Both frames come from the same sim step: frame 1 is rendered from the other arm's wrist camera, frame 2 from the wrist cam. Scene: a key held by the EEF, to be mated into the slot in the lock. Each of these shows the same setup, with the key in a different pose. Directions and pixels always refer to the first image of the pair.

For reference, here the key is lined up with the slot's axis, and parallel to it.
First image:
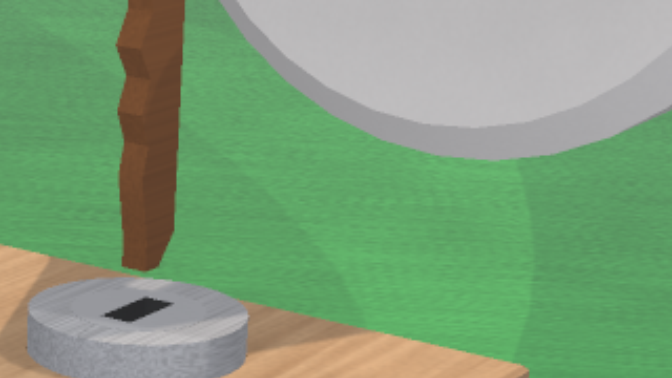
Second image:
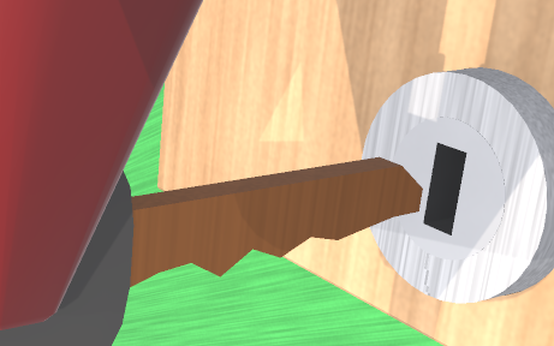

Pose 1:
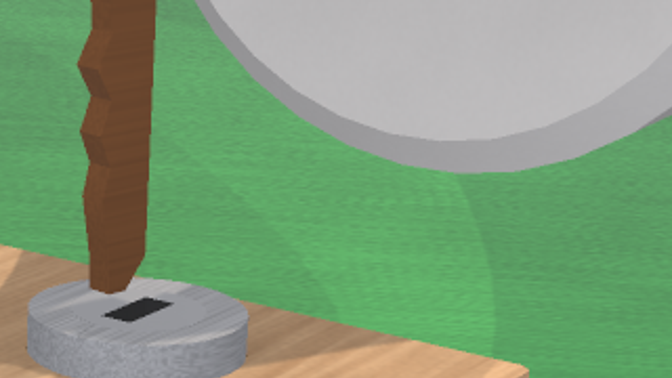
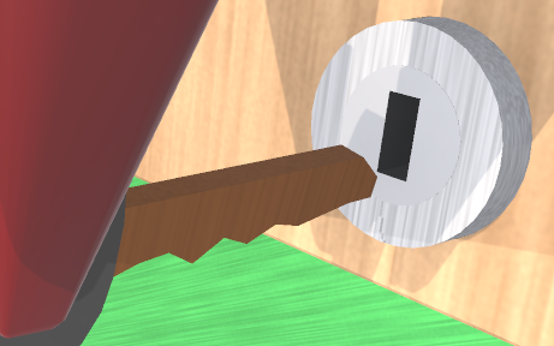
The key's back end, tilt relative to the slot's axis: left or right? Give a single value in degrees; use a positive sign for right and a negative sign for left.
0
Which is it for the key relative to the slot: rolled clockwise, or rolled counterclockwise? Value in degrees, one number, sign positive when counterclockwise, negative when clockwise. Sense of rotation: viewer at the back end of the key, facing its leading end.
-11
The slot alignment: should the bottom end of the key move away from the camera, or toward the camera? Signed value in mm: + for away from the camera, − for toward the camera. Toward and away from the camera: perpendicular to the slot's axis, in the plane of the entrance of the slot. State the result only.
3.0
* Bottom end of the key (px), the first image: (107, 289)
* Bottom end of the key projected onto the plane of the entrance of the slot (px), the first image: (106, 318)

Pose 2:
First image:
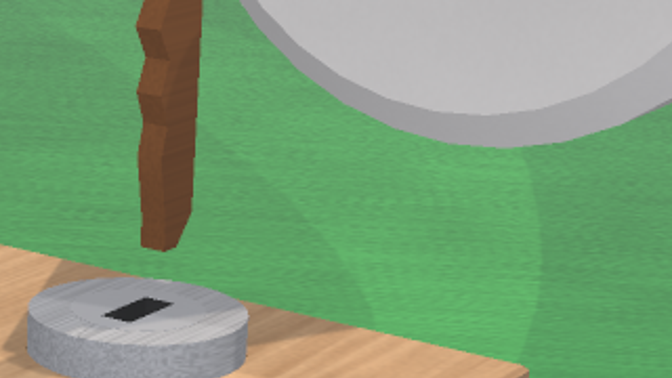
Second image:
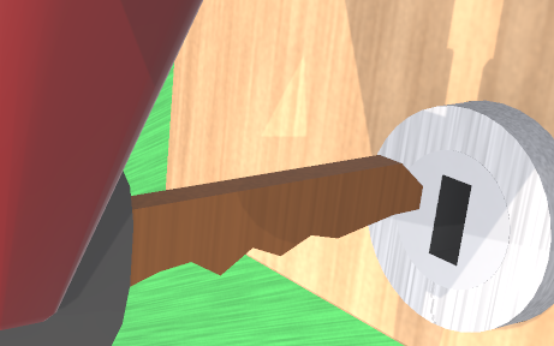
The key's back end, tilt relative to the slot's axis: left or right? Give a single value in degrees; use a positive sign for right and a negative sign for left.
0
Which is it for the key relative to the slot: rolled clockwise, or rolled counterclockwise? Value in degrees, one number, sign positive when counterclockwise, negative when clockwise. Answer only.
0
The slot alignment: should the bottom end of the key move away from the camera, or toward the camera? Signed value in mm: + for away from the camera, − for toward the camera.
-3.0
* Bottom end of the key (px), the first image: (158, 247)
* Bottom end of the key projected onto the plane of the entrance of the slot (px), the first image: (155, 301)

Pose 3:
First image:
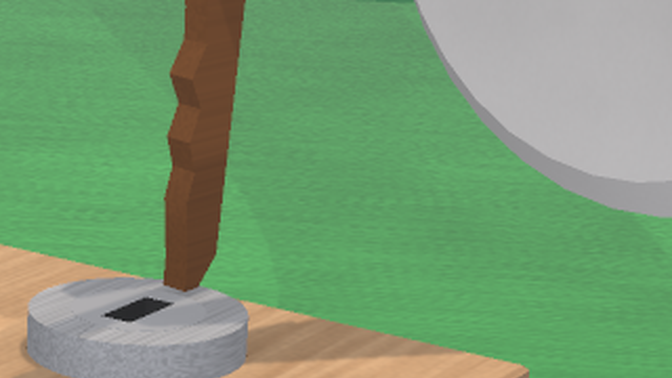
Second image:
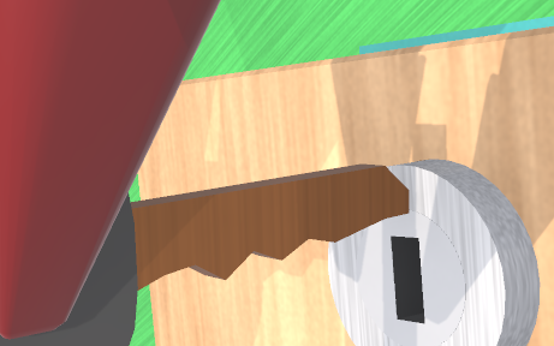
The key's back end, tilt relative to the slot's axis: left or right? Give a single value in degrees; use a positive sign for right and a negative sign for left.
3
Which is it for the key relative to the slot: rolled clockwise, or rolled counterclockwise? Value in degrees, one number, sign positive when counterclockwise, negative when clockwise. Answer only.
-5
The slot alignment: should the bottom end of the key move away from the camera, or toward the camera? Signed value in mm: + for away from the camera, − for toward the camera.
-6.4
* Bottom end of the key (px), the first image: (180, 286)
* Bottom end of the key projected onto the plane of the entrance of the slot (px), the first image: (180, 292)

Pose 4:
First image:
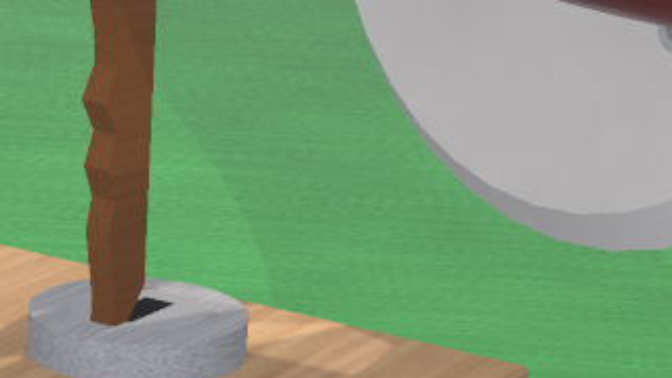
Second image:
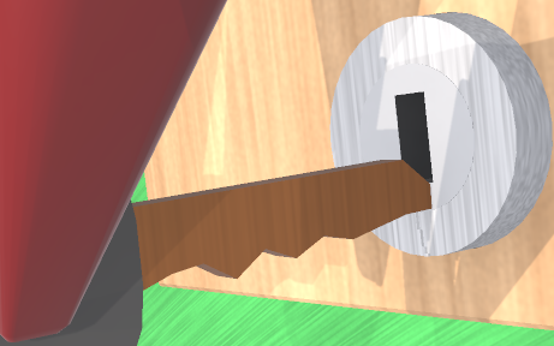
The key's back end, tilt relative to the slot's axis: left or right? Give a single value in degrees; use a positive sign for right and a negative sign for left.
0
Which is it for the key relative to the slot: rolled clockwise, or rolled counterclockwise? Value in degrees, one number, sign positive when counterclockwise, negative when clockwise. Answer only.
-2
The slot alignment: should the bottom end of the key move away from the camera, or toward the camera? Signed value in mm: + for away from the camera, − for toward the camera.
4.4
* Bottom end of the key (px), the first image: (109, 321)
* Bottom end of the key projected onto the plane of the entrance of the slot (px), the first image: (108, 322)

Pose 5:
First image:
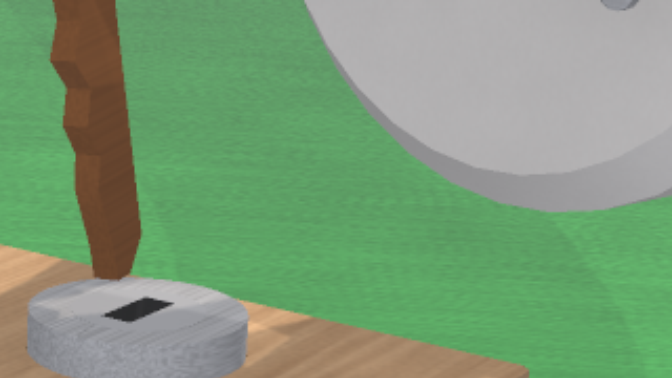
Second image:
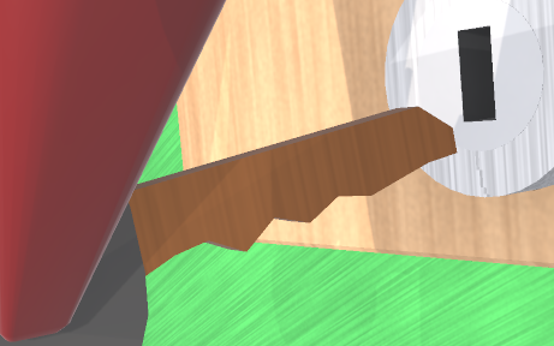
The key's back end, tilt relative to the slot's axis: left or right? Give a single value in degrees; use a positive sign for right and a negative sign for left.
-9
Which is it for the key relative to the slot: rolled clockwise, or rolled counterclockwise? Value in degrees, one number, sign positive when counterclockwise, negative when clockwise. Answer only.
0
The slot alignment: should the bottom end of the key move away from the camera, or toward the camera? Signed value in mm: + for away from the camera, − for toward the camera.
4.5
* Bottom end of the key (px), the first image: (112, 275)
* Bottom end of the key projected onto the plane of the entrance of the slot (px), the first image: (110, 323)
